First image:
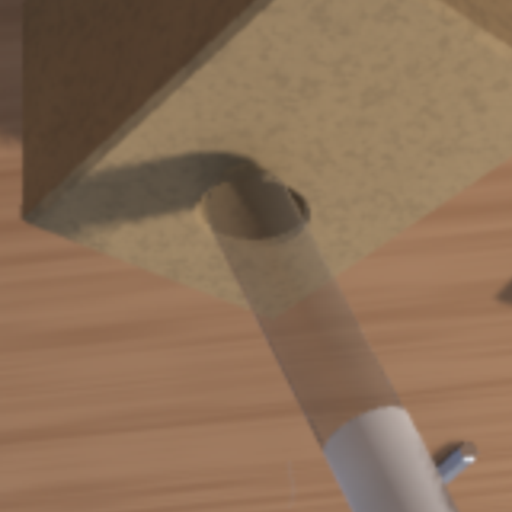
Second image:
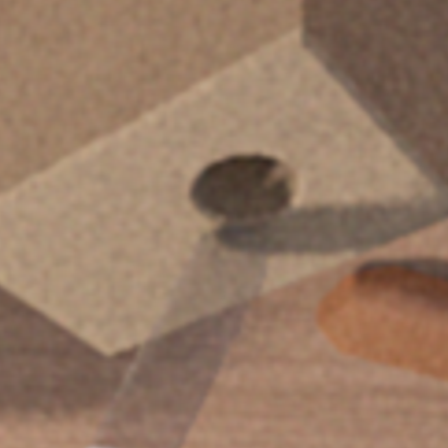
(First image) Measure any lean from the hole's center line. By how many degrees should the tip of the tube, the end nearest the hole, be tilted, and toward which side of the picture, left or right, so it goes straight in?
21.1° to the right

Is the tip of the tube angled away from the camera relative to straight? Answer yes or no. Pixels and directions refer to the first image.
yes

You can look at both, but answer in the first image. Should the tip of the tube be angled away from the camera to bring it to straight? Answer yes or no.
no

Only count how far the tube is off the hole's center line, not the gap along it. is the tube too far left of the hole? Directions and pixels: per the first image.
yes

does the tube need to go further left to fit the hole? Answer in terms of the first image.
no

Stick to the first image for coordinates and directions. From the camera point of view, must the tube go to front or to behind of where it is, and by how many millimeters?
To behind, 7 mm
